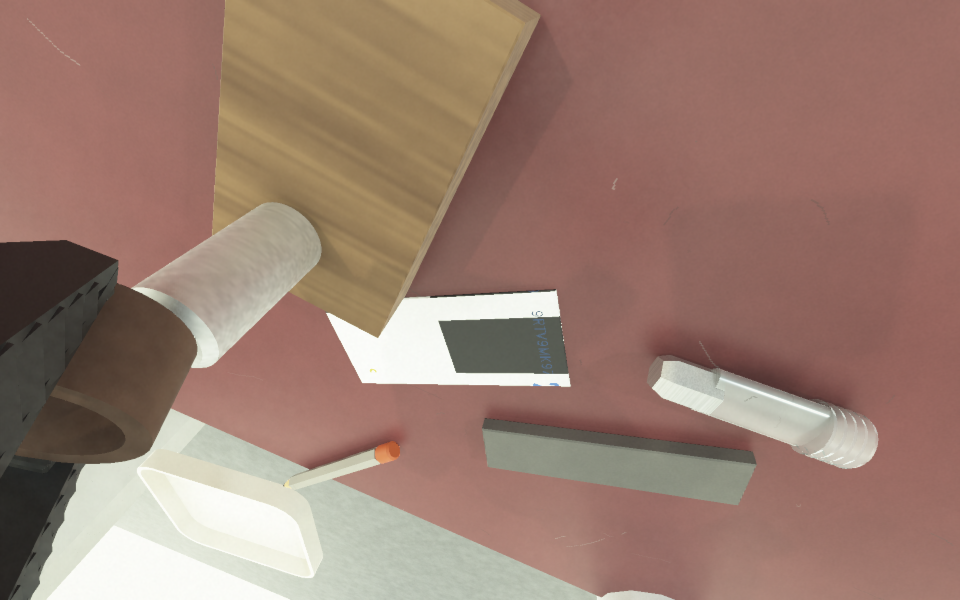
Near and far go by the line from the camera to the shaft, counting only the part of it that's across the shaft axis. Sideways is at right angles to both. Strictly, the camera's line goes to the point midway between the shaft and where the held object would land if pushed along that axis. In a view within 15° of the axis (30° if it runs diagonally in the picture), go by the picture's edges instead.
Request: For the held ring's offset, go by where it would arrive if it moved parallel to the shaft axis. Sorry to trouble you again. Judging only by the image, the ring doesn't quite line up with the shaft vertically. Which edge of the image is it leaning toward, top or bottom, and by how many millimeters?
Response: Top, 7.2 mm
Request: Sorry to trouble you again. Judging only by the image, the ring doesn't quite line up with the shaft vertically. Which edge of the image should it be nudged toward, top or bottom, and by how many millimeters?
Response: Bottom, 7.2 mm
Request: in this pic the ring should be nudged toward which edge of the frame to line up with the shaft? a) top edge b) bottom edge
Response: b
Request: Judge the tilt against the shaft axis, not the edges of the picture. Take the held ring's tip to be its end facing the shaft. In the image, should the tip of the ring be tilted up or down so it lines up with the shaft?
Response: down
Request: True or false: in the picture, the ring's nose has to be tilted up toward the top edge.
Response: False
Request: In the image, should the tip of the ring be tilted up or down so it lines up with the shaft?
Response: down
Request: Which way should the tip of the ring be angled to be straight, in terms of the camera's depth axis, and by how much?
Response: Toward the camera, 6°
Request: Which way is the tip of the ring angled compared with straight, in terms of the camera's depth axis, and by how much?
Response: Away from the camera, 6°
